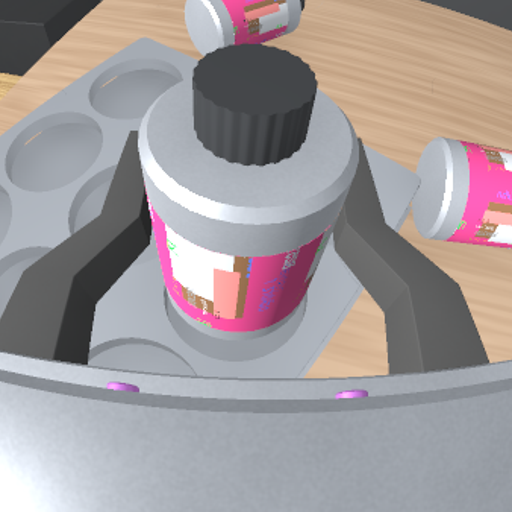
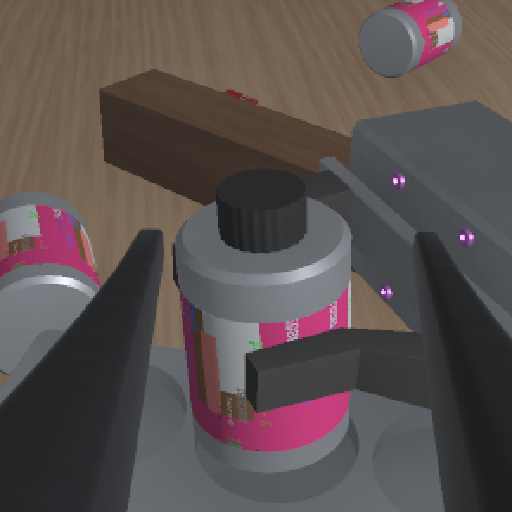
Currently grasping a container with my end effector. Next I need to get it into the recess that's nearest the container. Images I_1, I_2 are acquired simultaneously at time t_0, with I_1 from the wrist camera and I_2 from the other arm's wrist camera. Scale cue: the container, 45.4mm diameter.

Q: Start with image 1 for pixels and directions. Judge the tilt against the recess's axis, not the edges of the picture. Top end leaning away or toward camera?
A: away
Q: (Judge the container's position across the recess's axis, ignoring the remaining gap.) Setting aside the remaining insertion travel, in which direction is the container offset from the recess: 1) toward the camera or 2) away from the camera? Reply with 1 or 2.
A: 2
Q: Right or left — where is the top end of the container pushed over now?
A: It is pushed over to the right.
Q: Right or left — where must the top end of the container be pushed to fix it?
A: It must be pushed to the left.
